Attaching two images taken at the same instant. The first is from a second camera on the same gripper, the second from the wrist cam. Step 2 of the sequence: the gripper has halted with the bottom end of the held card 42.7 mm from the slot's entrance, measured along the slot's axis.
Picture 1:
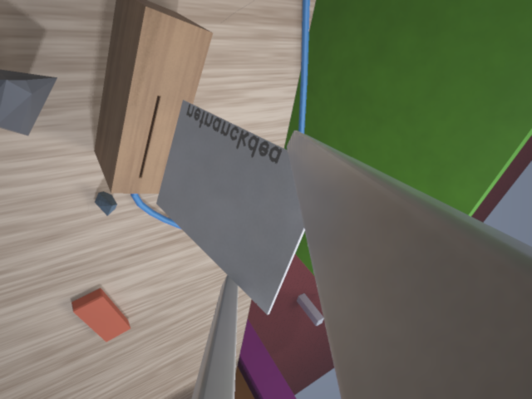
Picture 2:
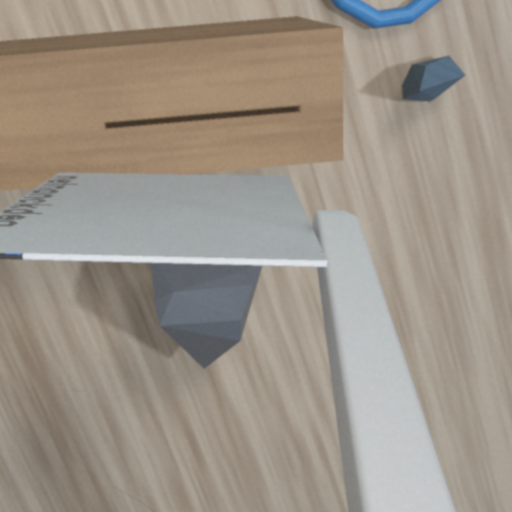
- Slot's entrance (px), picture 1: (149, 139)
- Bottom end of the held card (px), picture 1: (169, 154)
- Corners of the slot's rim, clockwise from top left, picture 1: (157, 96), (160, 97), (141, 176), (139, 176)
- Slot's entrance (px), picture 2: (202, 117)
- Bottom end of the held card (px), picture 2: (172, 176)
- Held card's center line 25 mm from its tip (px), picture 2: (164, 192)
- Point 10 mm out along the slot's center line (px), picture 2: (207, 123)
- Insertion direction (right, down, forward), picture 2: [-0.06, -0.32, 0.94]
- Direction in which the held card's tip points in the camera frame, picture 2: [0.10, -0.23, 0.97]
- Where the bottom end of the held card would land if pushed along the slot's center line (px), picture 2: (158, 141)
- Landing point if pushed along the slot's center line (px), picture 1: (144, 118)
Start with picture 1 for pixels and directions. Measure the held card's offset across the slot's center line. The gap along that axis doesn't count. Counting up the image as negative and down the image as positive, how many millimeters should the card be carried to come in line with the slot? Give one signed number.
+14.0 mm
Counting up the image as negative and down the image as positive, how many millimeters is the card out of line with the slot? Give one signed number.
-14.0 mm
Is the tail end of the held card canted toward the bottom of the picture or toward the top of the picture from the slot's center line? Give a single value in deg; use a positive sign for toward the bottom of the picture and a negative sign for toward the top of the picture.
-5
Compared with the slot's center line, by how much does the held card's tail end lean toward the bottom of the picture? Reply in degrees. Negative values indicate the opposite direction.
-5
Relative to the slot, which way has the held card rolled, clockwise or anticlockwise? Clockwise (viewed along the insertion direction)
Clockwise
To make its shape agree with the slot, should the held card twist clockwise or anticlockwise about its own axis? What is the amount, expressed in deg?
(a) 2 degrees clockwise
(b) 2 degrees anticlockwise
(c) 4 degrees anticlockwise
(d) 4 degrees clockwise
c
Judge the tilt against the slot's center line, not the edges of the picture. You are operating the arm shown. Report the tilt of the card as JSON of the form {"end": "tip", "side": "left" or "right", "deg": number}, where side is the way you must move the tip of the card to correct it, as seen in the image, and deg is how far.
{"end": "tip", "side": "right", "deg": 9}
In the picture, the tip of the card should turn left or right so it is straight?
right
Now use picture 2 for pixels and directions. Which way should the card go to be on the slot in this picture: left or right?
right
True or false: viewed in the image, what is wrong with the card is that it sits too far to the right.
False
